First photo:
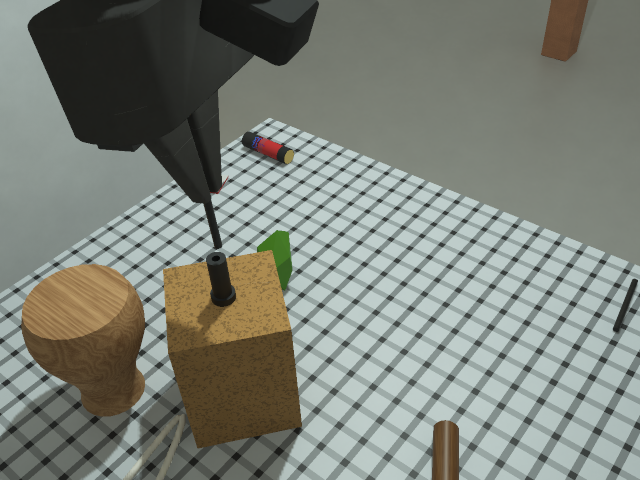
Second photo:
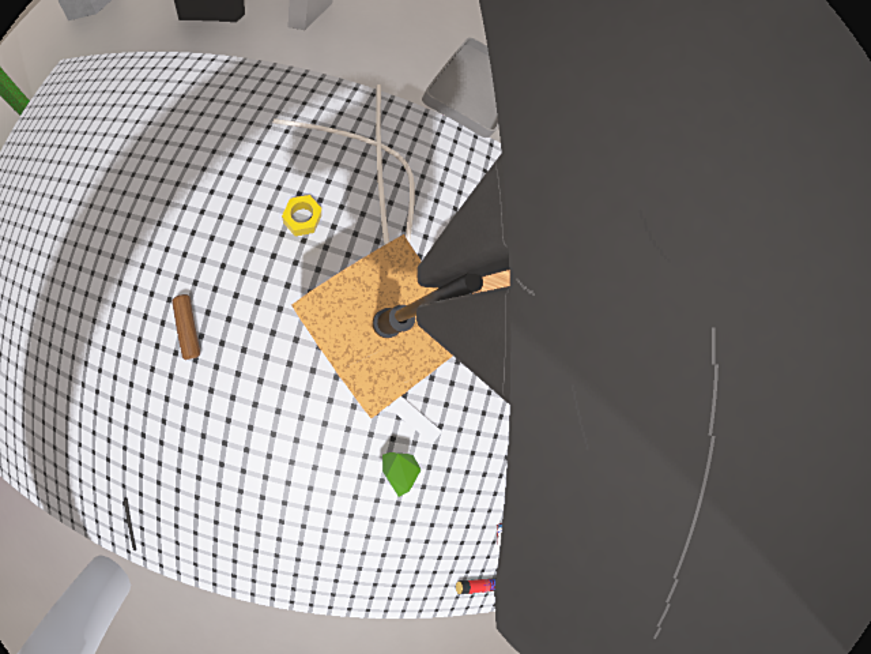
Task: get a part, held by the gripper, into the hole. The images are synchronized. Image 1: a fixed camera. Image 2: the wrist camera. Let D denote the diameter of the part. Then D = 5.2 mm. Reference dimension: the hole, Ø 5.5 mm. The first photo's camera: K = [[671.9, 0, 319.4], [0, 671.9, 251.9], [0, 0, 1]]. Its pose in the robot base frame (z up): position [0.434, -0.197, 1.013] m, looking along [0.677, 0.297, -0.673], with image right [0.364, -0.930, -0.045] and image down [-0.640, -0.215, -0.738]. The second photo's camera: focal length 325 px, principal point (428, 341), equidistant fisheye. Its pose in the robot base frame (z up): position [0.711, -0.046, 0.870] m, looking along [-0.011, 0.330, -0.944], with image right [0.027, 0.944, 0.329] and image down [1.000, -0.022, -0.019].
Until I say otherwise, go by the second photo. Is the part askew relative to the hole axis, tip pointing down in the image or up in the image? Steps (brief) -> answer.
Tip at (400, 315)
50 mm back along its center line: (447, 293)
If it were straight, that would be at (444, 299)
The difference has a component of 6.3 px up in the image
At about 3.45 px/mm, that's 6.3 / 3.45 = 1.8 mm
Its back end leans asin(1.8 / 50) = 2° that way, so its tip points down in the image
So: Down
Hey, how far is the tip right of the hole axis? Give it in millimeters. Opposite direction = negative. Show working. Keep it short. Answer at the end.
Tip at (400, 315), hole at (402, 318)
Gap along the axis ≈ 11.8 mm
Pushed straight in, it lands at (394, 318)
Its miss has a component of 8.0 px left
Scale that way ≈ 2.08 px/mm
Offset = 8.0 / 2.08 = 3.8 mm
So: -3.8
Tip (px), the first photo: (218, 246)
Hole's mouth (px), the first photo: (215, 258)
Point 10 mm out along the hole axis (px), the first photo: (213, 246)
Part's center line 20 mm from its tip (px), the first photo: (212, 222)
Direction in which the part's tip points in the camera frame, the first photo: [0.08, 0.72, 0.69]
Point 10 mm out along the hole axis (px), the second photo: (408, 316)
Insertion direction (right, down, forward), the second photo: [-0.33, 0.02, 0.94]
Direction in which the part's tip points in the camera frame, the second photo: [-0.35, 0.05, 0.93]
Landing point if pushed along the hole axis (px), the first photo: (221, 259)
